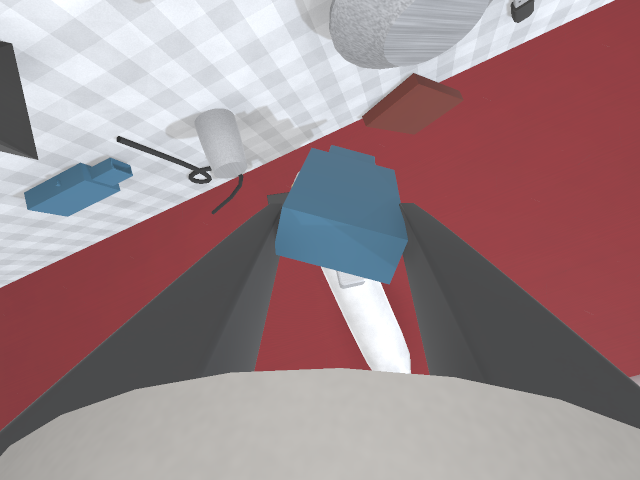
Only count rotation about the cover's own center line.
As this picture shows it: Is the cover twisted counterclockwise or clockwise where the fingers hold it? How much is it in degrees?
14.9° clockwise
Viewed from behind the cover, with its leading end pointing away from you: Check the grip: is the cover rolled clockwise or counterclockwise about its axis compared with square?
clockwise
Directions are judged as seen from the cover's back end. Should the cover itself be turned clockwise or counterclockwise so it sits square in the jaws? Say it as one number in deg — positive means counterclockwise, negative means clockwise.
+14.9
